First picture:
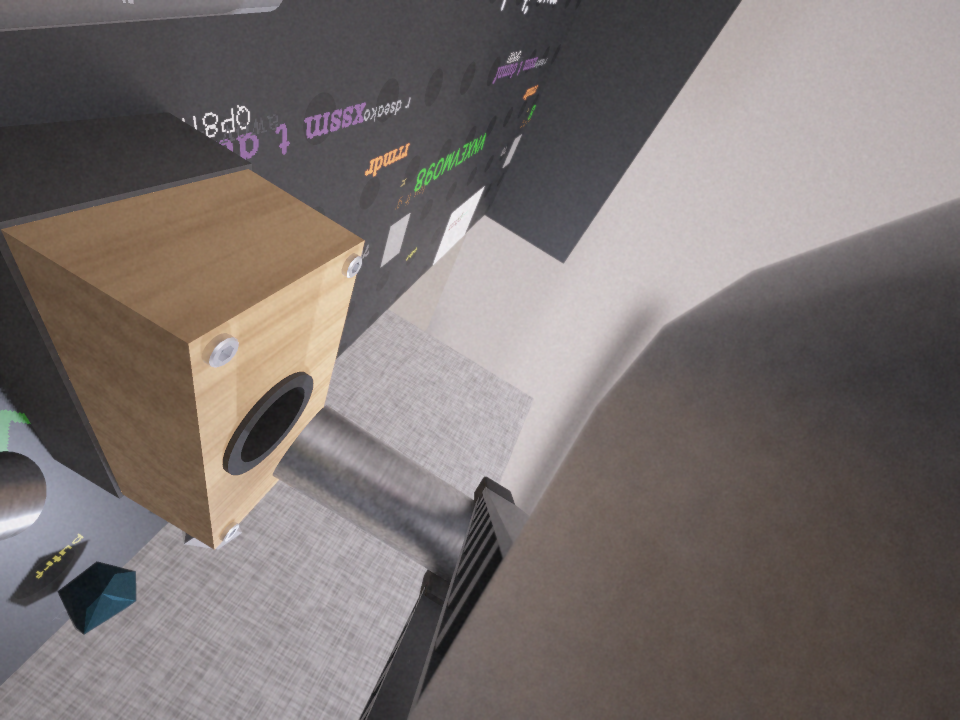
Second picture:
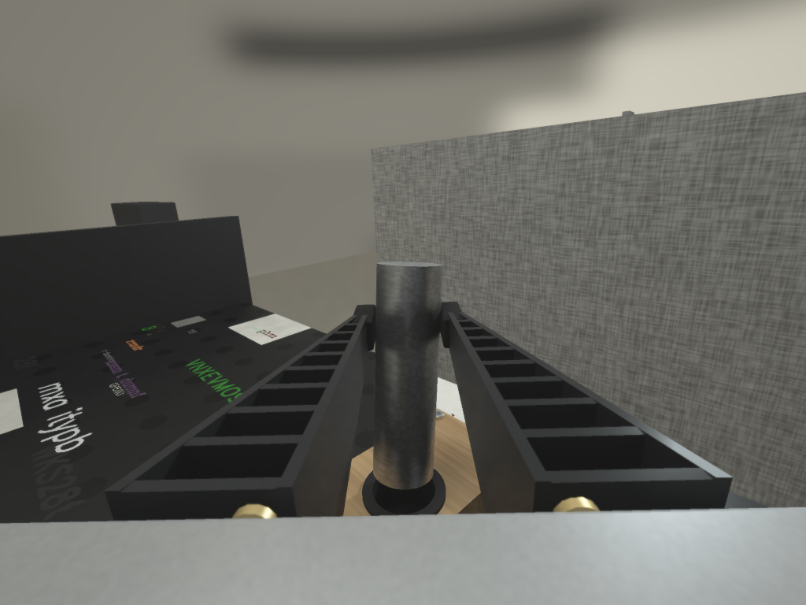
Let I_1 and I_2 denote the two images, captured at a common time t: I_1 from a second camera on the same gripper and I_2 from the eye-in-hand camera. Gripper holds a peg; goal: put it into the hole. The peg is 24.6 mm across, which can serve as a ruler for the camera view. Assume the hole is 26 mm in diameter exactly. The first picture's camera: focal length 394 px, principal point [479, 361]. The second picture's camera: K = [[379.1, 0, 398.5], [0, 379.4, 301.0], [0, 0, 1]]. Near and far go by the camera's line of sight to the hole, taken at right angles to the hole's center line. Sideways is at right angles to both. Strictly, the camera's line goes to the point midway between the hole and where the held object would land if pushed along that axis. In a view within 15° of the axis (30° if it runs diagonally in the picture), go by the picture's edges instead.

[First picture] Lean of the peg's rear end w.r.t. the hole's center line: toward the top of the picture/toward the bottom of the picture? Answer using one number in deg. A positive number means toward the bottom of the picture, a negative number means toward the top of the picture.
1
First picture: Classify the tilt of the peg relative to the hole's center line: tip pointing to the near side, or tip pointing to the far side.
Near side
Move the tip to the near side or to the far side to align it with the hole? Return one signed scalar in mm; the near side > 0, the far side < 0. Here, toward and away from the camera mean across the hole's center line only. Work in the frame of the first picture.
0.1
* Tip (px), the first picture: [301, 439]
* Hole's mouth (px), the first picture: [275, 423]
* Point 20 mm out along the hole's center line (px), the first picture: [332, 458]
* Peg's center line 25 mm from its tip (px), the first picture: [371, 483]
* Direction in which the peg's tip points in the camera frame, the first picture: [-0.81, -0.57, -0.14]
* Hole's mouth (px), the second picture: [403, 488]
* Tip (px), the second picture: [403, 469]
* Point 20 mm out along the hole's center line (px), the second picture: [402, 447]
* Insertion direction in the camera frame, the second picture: [0.04, 0.95, 0.30]
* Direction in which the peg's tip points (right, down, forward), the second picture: [-0.03, 0.99, 0.16]
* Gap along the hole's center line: 9.0 mm
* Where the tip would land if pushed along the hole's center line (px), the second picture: [403, 487]
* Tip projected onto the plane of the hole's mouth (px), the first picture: [275, 423]
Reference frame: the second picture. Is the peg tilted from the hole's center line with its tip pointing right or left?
Left
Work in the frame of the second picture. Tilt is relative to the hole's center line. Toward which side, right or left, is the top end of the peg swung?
right
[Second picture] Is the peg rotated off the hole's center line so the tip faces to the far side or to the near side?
Near side
